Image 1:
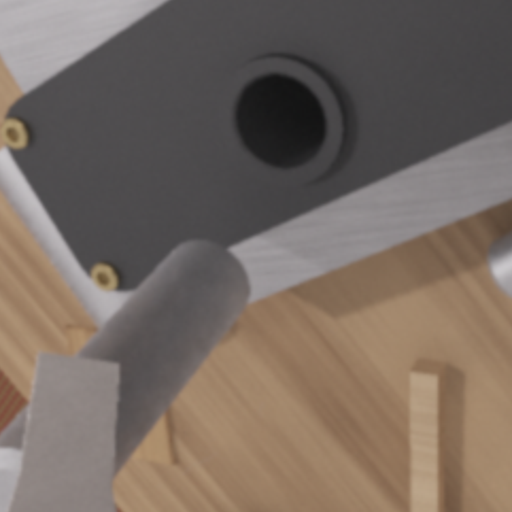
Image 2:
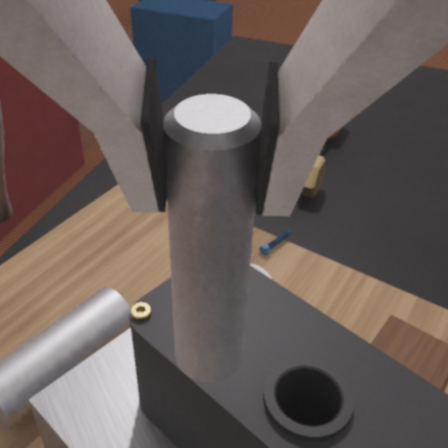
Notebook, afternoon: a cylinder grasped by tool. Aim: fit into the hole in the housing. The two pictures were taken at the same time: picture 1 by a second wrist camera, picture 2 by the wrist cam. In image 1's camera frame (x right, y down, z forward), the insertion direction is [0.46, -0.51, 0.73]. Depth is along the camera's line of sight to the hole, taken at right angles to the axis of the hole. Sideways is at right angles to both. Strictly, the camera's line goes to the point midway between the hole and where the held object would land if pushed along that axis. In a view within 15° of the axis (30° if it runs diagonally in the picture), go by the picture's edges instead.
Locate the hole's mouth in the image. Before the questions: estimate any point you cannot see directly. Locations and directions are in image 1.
(279, 123)

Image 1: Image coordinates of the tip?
(211, 277)

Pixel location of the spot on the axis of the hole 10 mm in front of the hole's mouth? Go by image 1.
(257, 143)

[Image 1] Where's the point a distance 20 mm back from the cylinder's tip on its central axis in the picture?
(166, 329)

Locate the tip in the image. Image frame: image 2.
(209, 356)

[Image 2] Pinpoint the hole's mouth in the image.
(308, 394)

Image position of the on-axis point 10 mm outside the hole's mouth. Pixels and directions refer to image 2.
(313, 371)

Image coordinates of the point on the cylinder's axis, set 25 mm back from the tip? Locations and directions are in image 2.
(210, 290)

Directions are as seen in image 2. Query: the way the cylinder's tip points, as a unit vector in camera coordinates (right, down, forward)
[-0.02, 0.77, 0.64]

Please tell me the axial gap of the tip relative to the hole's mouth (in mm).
14.0

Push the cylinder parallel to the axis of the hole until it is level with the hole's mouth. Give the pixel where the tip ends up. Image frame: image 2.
(208, 389)

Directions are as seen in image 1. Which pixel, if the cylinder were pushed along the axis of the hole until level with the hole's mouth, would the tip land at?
(242, 245)

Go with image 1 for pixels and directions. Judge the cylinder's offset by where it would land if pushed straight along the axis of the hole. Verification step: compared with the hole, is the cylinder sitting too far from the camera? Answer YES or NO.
YES

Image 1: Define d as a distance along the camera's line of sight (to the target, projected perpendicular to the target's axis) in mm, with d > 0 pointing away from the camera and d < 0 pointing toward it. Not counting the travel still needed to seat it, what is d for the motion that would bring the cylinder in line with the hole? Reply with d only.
-24.3

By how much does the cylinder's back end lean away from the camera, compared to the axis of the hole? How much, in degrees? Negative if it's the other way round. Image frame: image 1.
-1.2

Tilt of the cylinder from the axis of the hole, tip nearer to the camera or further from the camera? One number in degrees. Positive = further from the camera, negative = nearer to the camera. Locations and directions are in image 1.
+1.2

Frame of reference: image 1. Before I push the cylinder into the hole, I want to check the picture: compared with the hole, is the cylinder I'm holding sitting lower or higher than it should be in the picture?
lower

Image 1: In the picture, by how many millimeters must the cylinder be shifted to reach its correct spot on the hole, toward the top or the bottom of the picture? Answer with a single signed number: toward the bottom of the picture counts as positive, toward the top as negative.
-11.6 mm

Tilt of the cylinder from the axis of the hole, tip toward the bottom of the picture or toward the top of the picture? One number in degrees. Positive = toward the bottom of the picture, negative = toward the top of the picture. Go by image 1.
-2.2

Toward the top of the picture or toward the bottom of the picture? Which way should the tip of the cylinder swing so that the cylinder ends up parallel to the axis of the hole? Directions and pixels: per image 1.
Down

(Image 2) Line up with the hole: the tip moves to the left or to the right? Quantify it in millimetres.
26.7 mm right

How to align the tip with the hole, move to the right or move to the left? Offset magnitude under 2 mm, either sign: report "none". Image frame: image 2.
Right
